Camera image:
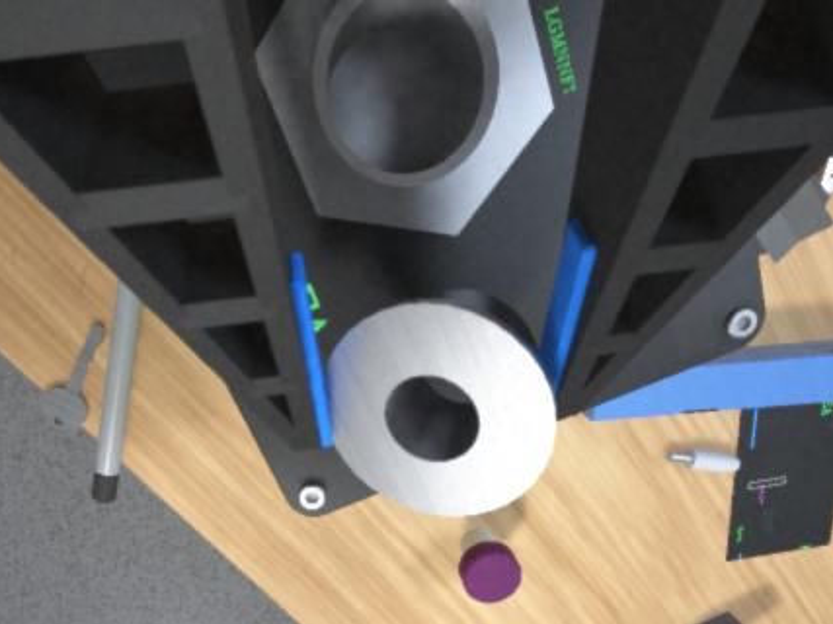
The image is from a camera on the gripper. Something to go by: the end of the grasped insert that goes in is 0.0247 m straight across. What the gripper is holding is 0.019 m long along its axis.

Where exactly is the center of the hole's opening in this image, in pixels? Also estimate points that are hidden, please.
(407, 83)

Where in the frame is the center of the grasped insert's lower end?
(462, 364)

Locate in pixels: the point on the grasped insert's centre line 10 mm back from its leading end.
(447, 391)

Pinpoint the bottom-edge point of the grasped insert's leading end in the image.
(461, 430)

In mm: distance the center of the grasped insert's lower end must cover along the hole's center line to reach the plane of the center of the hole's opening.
Can't tell exactly from nearly end-on: roughly 8 to 21 mm. A look from the side would settle it.

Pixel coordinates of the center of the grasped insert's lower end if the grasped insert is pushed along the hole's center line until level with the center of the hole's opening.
(446, 346)

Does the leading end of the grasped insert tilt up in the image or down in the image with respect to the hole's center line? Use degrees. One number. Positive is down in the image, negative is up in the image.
-12

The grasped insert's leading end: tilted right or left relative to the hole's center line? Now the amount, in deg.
23° right

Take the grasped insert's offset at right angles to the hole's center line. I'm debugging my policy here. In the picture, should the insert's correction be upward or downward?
Upward

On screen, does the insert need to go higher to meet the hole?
Yes
